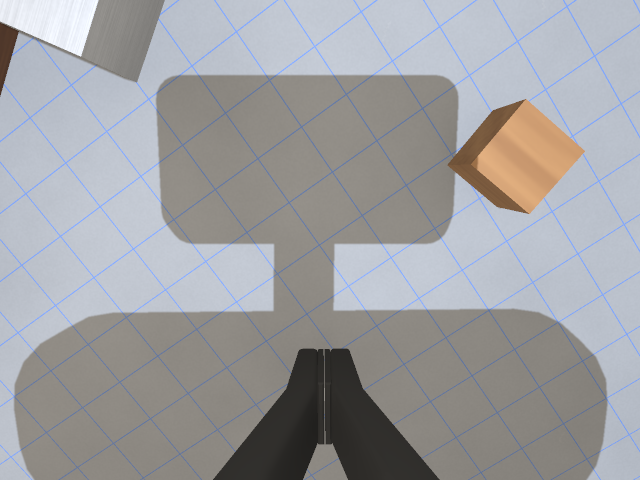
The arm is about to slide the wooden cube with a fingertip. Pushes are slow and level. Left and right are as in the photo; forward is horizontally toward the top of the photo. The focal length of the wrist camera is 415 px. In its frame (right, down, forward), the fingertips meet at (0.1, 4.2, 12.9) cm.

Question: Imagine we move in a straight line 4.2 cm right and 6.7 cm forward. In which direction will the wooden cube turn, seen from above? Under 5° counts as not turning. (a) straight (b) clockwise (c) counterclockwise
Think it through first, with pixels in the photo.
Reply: The push goes from (324, 375) to (471, 154).
In the photo, it goes mostly up.
The center of mass is at (509, 158).
The push's line passes left of the center of mass.
Pushing up, left of the center of mass, turns it clockwise.
Answer: b

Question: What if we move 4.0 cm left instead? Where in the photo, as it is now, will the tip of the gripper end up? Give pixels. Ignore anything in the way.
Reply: (197, 375)

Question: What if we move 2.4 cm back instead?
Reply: (324, 446)

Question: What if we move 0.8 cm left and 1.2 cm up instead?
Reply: (297, 396)
